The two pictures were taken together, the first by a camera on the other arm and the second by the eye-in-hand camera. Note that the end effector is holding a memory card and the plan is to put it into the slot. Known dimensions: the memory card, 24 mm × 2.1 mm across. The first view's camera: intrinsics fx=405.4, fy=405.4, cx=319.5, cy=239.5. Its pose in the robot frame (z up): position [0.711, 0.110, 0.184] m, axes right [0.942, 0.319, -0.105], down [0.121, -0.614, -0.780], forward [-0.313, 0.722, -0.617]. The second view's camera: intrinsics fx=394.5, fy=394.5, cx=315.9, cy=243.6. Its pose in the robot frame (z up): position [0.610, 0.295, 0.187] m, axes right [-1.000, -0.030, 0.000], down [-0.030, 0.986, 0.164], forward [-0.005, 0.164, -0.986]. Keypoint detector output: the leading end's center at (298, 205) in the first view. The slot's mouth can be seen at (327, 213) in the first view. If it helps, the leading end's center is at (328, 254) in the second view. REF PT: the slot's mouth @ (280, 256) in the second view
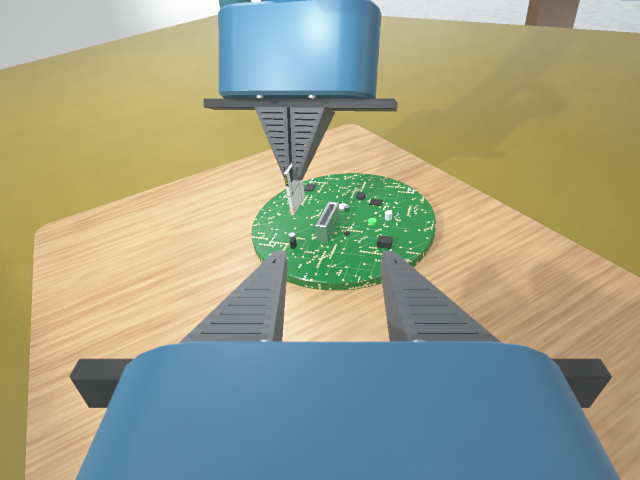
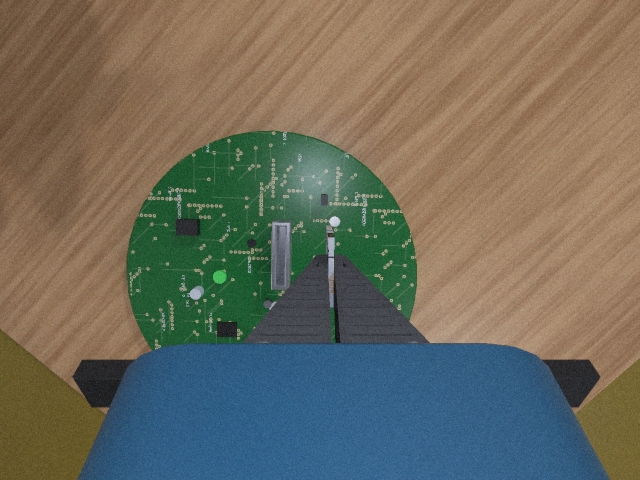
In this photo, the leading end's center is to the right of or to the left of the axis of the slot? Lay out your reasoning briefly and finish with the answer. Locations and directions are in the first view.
Leading end at (298, 205), slot at (327, 213)
Gap along the axis ≈ 6.2 mm
Pushed straight in, it lands at (299, 212)
Its miss has a component of 27.6 px to the left
Scale that way ≈ 1.41 px/mm
Offset = 27.6 / 1.41 = 19.6 mm
Answer: Left

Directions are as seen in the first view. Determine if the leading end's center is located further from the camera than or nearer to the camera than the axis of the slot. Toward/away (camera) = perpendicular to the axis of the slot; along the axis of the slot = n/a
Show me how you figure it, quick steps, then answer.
The first view: leading end at (298, 205), slot at (327, 213)
The second view: leading end at (328, 254), slot at (280, 256)
Let g be the gap along the axis, d the offset away from the first view's camera, and s the offset to the right in the first view
s ≈ -19.5 mm
In the first view it looks 7.9 mm out along the axis: 0.82 g + 0.57 d + 0.02 s = 7.9
In the second view it looks 17.5 mm across the axis (right is positive): 0.73 d - 0.68 s = 17.5
Solving: g = 6.1 mm, d = 5.8 mm
Answer: Further

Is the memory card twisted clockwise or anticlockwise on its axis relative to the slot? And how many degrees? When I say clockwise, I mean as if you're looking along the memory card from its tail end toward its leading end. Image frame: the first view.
2° anticlockwise

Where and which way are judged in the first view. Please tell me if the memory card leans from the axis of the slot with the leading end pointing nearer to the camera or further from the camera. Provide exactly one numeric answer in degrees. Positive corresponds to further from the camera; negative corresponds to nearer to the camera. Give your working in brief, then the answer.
If it were straight, the memory card would be seen about 57° from end-on
It's seen about 57° from end-on
Its tail end leans 57 - 57 = 0°
Answer: 0

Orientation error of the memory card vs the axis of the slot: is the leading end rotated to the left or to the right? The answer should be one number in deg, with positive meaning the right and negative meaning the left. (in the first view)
0
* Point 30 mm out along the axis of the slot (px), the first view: (323, 175)
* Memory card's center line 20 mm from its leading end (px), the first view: (294, 180)
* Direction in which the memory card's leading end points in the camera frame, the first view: [0.10, 0.78, 0.62]
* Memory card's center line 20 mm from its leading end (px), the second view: (330, 265)
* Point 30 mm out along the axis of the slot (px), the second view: (272, 273)
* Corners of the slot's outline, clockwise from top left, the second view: (276, 226), (285, 226), (284, 285), (275, 285)
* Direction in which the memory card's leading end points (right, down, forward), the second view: [0.00, -0.16, 0.99]
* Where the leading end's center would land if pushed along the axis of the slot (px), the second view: (328, 251)
